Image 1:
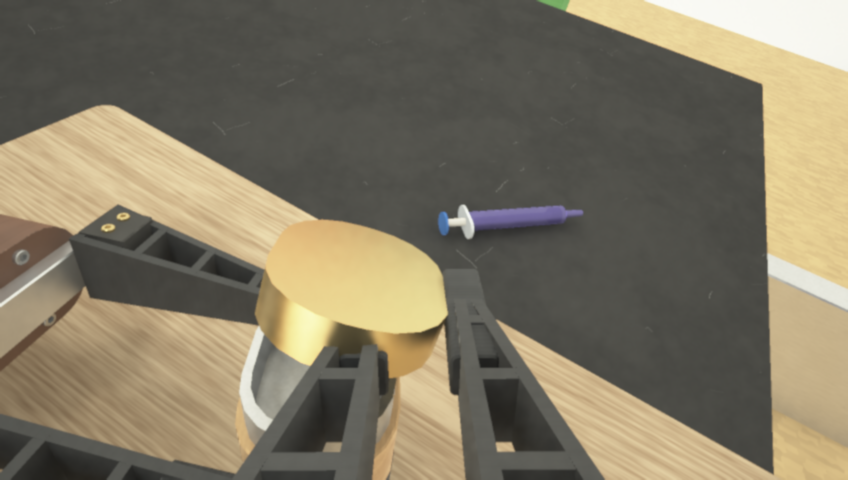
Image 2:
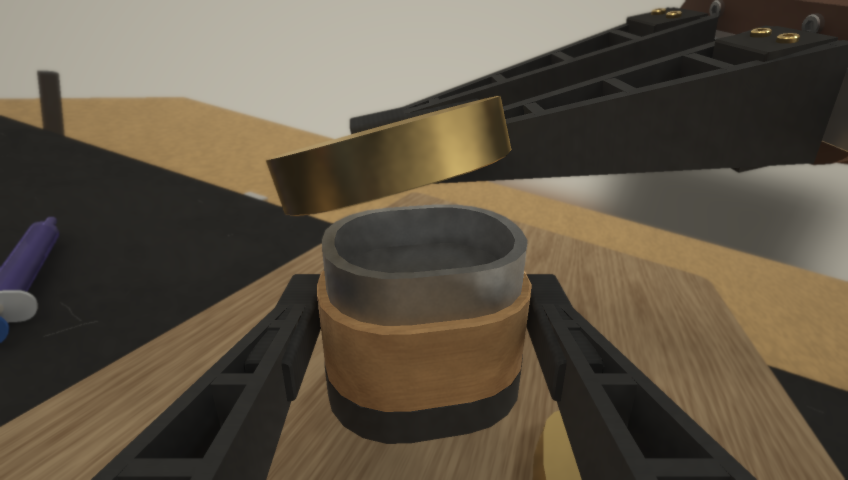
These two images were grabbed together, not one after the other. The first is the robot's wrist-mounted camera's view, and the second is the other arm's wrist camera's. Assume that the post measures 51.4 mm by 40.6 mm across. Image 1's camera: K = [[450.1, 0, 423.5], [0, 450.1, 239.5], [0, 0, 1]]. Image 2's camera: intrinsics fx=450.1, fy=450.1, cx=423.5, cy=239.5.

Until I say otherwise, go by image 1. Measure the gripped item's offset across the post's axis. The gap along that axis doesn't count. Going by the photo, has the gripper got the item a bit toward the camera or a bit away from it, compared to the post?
A bit away from the camera, 5.2 mm.
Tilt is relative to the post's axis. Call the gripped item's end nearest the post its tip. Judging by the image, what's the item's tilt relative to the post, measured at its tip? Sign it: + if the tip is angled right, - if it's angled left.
-13°
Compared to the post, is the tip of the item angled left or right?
Left.
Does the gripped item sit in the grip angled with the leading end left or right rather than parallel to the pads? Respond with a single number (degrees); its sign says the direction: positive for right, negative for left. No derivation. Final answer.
-18
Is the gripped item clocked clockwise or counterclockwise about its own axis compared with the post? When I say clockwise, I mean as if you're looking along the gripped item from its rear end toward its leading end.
Clockwise
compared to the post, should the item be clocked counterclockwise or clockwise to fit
counterclockwise
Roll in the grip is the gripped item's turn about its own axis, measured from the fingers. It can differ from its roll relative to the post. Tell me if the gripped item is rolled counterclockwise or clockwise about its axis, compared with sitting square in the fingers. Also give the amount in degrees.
Counterclockwise, 3°
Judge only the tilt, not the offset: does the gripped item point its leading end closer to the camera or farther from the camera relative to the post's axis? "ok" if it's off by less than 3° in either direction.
Closer
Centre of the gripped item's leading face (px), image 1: (350, 306)
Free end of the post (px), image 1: (324, 354)
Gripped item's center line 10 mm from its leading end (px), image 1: (360, 275)
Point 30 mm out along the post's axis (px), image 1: (324, 273)
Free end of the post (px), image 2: (424, 235)
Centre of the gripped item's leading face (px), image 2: (397, 178)
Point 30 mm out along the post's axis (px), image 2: (425, 115)
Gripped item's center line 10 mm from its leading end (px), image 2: (386, 139)
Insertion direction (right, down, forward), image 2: [-0.01, 0.90, 0.44]
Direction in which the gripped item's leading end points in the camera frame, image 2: [0.25, 0.93, 0.28]
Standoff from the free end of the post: 13.4 mm
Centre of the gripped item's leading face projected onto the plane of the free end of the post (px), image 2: (398, 226)
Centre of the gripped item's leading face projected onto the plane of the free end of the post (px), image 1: (349, 339)
